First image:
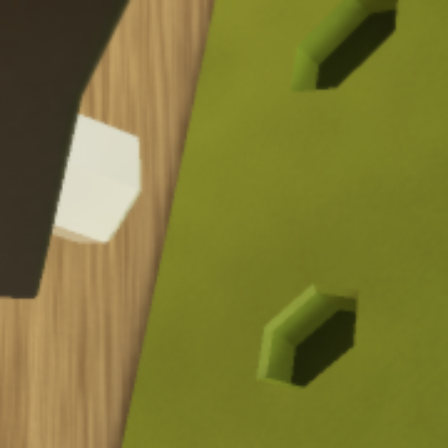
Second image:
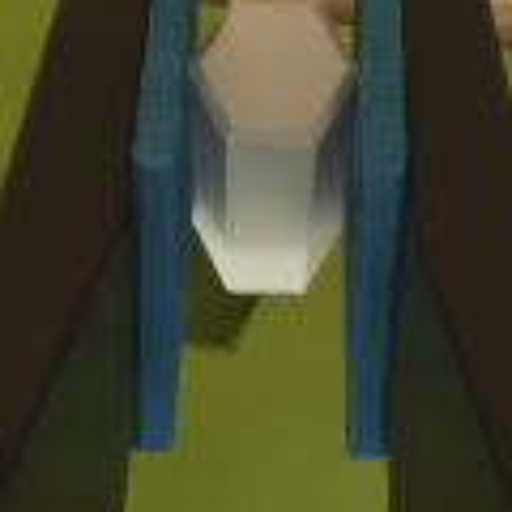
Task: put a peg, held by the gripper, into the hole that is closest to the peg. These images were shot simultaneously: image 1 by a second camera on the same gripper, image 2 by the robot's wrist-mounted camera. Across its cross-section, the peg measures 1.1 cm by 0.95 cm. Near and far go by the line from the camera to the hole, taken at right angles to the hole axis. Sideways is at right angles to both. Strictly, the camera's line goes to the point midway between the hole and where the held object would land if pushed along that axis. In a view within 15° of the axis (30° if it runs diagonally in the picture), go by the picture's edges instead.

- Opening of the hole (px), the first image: [306, 335]
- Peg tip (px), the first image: [112, 193]
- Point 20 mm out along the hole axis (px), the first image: [159, 227]
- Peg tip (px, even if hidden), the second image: [267, 229]
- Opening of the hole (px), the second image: [206, 281]
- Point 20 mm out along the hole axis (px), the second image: [252, 242]
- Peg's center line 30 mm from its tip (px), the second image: [273, 70]
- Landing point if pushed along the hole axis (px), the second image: [205, 280]
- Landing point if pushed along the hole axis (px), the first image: [306, 336]
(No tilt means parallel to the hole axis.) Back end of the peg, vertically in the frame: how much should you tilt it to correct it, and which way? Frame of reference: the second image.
8.6°, down
